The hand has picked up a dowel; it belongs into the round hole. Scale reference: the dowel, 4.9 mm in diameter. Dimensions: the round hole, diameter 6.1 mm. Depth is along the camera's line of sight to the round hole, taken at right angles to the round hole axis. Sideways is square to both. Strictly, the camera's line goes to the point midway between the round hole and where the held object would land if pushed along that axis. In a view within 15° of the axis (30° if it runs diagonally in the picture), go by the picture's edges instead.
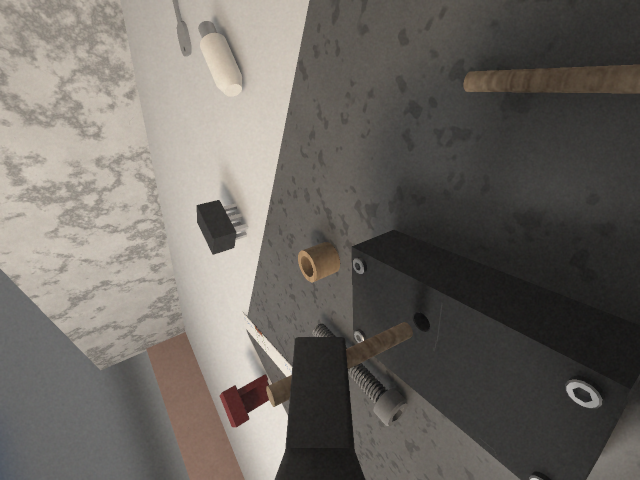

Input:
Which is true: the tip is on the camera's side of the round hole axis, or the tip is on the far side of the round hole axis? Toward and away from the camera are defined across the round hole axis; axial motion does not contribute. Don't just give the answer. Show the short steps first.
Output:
Tip at (406, 329), round hole at (421, 321)
Gap along the axis ≈ 5.2 mm
Pushed straight in, it lands at (417, 322)
Its miss has a component of 3.2 px away from the camera
Scale that way ≈ 2.01 px/mm
Offset = 3.2 / 2.01 = 1.6 mm
Answer: Far side
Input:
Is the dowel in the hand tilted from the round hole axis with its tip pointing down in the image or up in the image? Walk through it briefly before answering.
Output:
Tip at (406, 329)
30 mm back along its center line: (325, 369)
If it were straight, that would be at (329, 380)
The difference has a component of 10.8 px up in the image
At about 4.07 px/mm, that's 10.8 / 4.07 = 2.7 mm
Its tail end leans asin(2.7 / 30) = 5° that way, so its tip points down in the image
Answer: Down
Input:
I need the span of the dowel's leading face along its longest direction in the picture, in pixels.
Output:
17 px
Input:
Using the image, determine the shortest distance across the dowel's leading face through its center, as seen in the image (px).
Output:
10 px
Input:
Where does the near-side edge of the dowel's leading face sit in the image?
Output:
(410, 327)
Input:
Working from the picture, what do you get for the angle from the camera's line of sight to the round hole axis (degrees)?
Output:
51°
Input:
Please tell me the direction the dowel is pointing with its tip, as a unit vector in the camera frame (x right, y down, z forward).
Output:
[0.85, -0.21, 0.48]
